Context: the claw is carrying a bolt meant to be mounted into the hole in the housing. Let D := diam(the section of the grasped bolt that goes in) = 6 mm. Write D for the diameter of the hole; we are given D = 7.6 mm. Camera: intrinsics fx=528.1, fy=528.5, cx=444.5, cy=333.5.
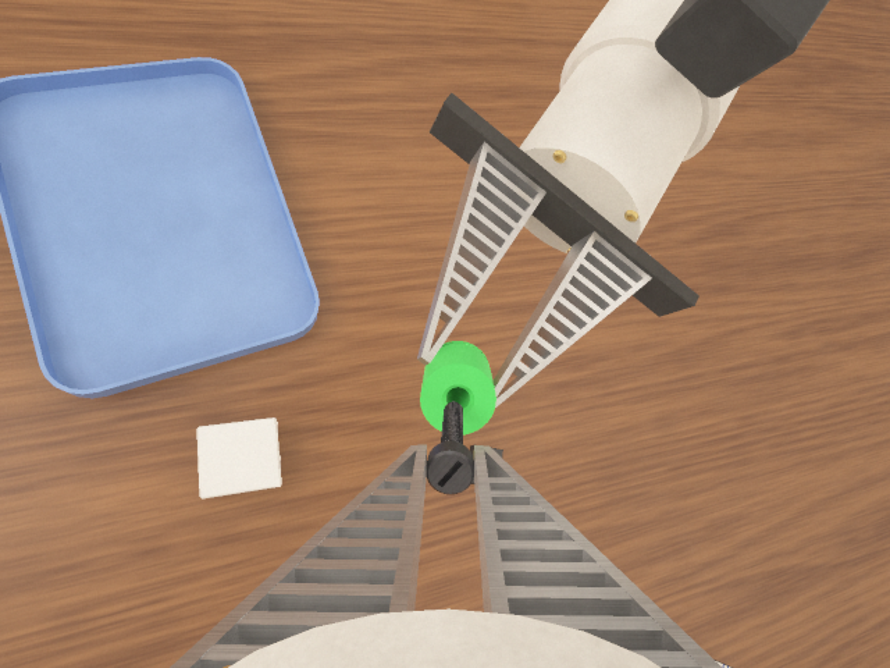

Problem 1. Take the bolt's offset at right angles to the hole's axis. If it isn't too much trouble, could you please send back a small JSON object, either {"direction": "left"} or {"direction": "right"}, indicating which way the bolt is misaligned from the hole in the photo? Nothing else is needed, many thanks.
{"direction": "left"}
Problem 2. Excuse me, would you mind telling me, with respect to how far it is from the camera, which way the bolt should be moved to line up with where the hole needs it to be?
Nearer the camera
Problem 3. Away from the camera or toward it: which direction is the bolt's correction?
Toward the camera.
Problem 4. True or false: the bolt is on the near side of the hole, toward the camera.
False
